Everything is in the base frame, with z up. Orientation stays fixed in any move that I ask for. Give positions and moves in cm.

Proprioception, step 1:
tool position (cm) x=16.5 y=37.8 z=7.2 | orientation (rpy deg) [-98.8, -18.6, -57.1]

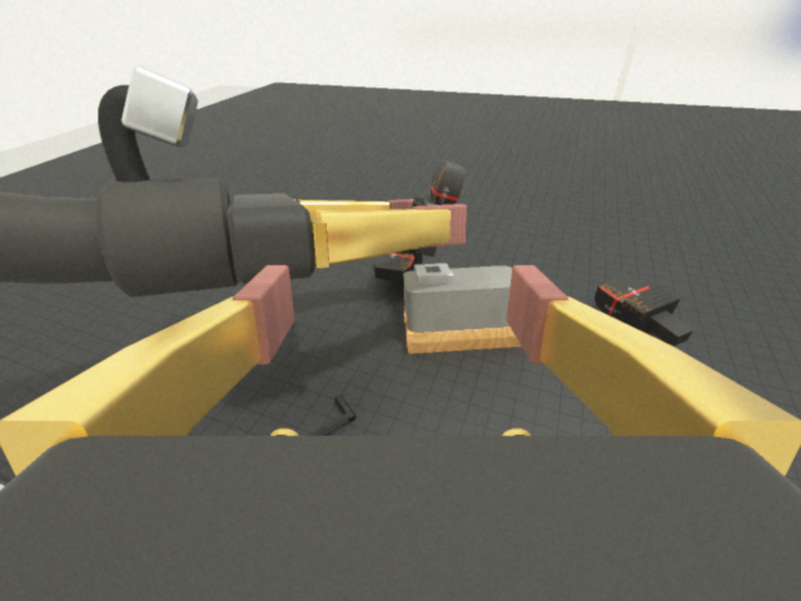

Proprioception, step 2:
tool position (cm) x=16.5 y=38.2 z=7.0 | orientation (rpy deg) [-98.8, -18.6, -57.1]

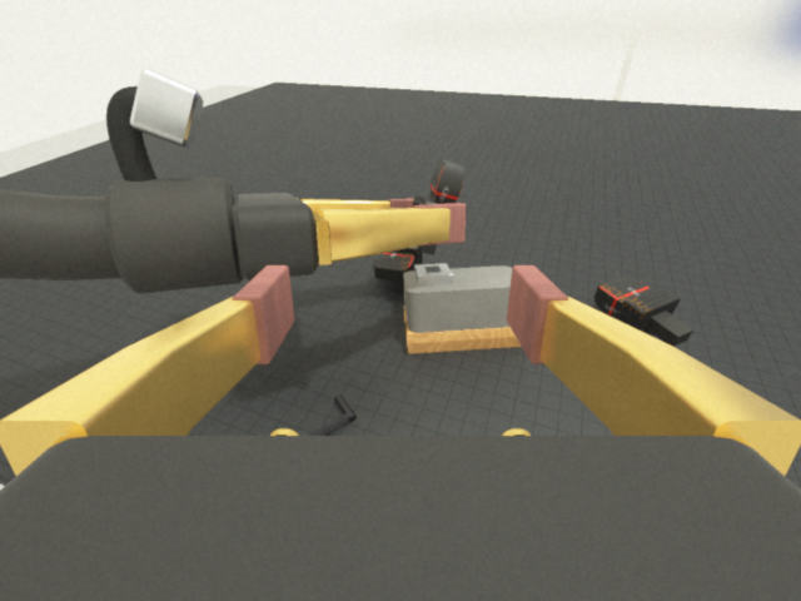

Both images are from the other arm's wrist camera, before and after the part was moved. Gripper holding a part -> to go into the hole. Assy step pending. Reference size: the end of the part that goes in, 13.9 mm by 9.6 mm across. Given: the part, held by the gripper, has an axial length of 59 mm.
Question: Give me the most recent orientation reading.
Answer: [-98.8, -18.6, -57.1]
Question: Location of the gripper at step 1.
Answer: x=16.5 y=37.8 z=7.2
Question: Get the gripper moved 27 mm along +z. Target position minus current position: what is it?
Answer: x=0.0 y=0.0 z=2.7
